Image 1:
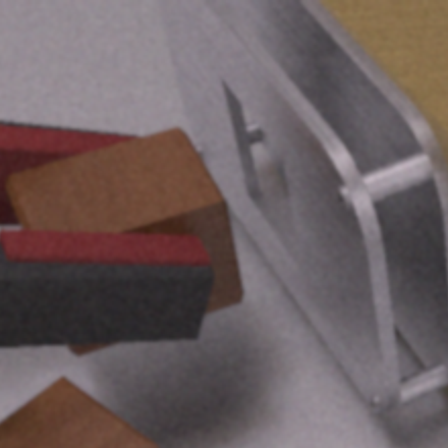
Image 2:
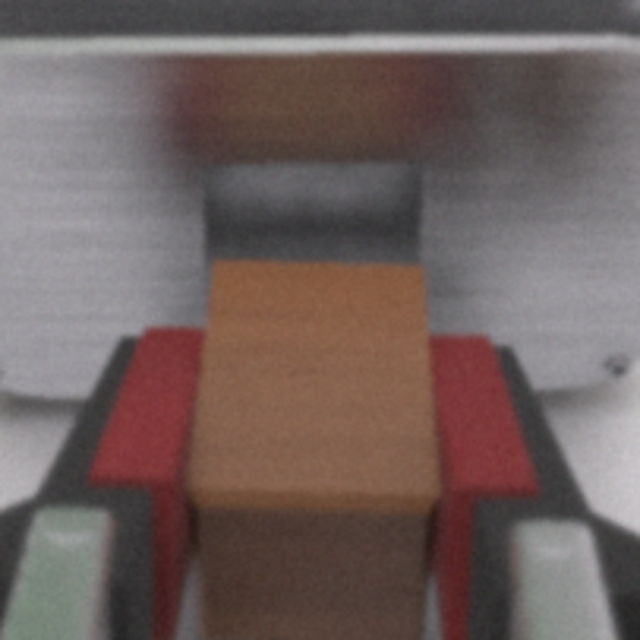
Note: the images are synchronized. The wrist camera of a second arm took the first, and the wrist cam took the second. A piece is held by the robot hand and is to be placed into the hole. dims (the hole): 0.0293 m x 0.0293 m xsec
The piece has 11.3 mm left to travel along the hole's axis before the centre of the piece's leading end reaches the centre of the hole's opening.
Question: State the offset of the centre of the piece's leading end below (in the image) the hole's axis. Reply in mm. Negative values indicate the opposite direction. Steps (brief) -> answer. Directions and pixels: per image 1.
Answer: Leading end at [215, 213], hole at [263, 177]
Gap along the axis ≈ 11.3 mm
Pushed straight in, it lands at [267, 193]
Its miss has a component of 16.6 px toward the bottom of the picture
Scale that way ≈ 5.16 px/mm
Offset = 16.6 / 5.16 = 3.2 mm
Final answer: 3.2

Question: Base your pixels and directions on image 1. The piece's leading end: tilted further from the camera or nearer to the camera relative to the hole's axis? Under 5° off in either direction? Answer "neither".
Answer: neither

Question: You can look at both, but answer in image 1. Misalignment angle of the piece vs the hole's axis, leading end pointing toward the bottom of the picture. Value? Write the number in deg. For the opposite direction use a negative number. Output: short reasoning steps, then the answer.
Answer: Leading end at [215, 213]
10 mm back along its center line: [168, 228]
If it were straight, that would be at [169, 231]
The difference has a component of 3.4 px toward the top of the picture
At about 5.24 px/mm, that's 3.4 / 5.24 = 0.6 mm
Its rear end leans asin(0.6 / 10) = 3° that way, so its leading end points toward the bottom of the picture
Final answer: 3

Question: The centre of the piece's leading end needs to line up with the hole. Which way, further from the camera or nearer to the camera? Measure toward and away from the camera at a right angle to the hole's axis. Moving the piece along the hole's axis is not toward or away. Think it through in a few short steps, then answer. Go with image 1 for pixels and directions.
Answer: Image 1: leading end at [215, 213], hole at [263, 177]
Image 2: leading end at [316, 331], hole at [313, 247]
Let g be the gap along the axis, d the offset away from image 1's camera, and s the offset downward in image 1
s ≈ 3.2 mm
In image 1 it looks 11.6 mm out along the axis: 0.98 g + 0.22 d = 11.6
In image 2 it looks 0.0 mm across the axis (right is positive): -0.8 d + 0.59 s = 0.0
Solving: g = 11.3 mm, d = 2.4 mm
Final answer: Nearer
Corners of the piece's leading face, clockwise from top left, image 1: [186, 133], [226, 200], [244, 292], [206, 225]
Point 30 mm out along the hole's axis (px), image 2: [321, 429]
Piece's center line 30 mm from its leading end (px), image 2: [312, 529]
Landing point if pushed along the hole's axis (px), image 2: [314, 268]
